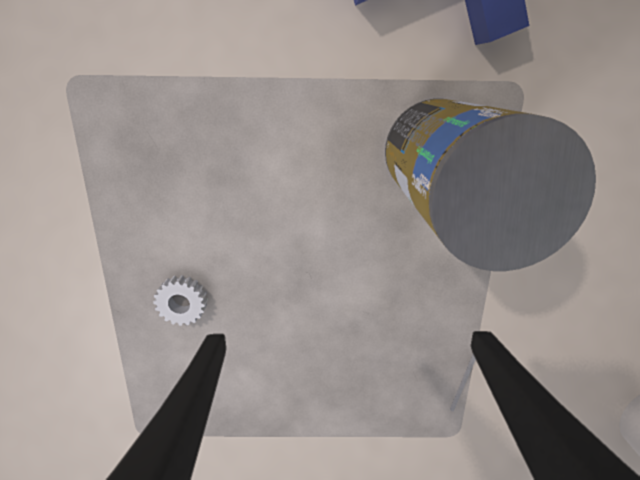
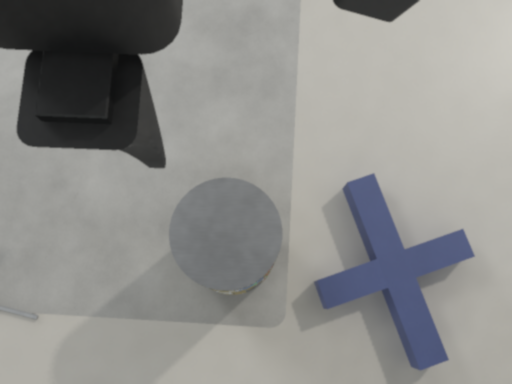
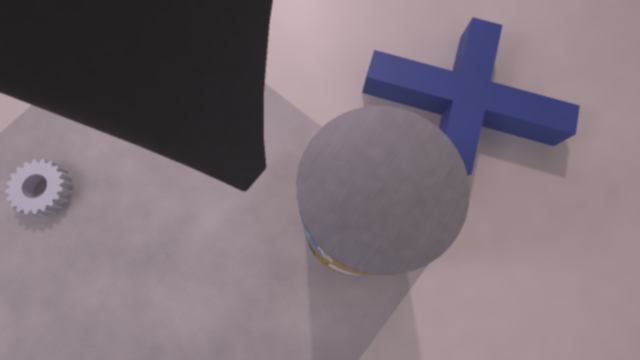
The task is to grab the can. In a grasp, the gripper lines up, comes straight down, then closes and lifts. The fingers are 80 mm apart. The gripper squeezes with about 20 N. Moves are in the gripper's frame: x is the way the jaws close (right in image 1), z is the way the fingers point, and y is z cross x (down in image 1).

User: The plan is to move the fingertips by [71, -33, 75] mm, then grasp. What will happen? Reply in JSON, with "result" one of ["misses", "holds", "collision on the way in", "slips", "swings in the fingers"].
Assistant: {"result": "holds"}
